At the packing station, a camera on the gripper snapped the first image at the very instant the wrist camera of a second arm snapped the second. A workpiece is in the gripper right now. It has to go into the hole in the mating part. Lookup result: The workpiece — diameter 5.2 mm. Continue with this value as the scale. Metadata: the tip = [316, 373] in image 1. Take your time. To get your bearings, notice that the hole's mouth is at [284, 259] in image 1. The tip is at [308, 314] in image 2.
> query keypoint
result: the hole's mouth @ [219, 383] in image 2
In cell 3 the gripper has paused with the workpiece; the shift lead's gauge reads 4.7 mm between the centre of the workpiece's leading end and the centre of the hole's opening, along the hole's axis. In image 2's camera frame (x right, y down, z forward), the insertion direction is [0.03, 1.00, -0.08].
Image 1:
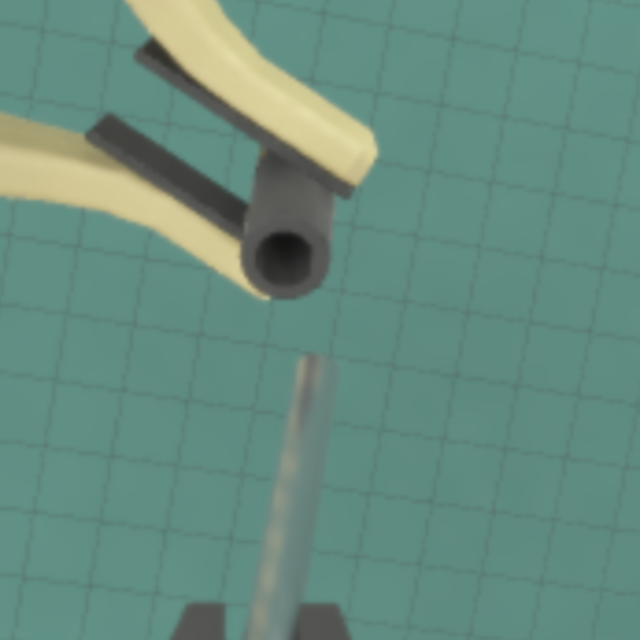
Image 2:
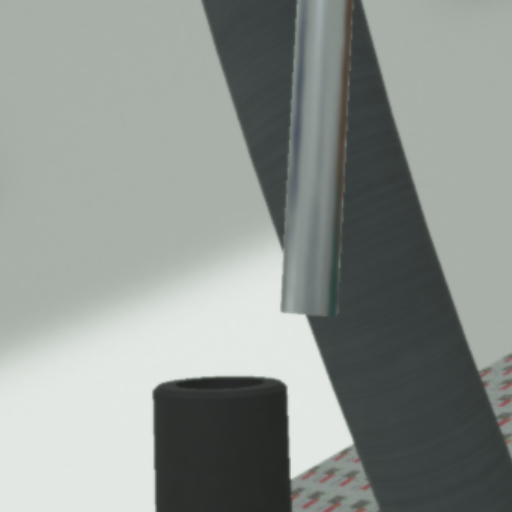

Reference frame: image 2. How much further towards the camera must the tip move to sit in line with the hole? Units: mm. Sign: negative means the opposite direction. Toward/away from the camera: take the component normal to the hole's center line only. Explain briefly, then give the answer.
Image 2: tip at [308, 314], hole at [219, 383]
Image 1: tip at [316, 373], hole at [284, 259]
Let g be the gap along the axis, d the offset away from image 2's camera, and s the offset to the right in image 2
s ≈ 7.6 mm
In image 2 it looks 5.9 mm out along the axis: 0.99 g + 0.12 d - 0.01 s = 5.9
In image 1 it looks 5.3 mm across the axis (right is positive): 0.88 d - 0.48 s = 5.3
Solving: g = 4.8 mm, d = 10.2 mm
Answer: 10.2

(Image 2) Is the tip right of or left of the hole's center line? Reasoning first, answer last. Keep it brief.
Tip at [308, 314], hole at [219, 383]
Gap along the axis ≈ 4.7 mm
Pushed straight in, it lands at [310, 366]
Its miss has a component of 90.6 px right
Scale that way ≈ 11.93 px/mm
Offset = 90.6 / 11.93 = 7.6 mm
Answer: right

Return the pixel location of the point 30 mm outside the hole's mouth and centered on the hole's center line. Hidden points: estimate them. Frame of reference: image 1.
[269, 375]

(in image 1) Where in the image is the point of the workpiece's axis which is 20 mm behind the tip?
[300, 469]

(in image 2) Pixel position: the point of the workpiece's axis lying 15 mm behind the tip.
[317, 151]

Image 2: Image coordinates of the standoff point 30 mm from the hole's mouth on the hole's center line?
[209, 6]

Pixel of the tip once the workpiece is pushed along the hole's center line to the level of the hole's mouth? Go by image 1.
[318, 355]

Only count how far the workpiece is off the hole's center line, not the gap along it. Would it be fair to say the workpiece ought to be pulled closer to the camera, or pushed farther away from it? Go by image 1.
pulled

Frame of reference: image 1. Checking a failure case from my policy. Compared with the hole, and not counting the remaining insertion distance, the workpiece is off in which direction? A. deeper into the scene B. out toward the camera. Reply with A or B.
A
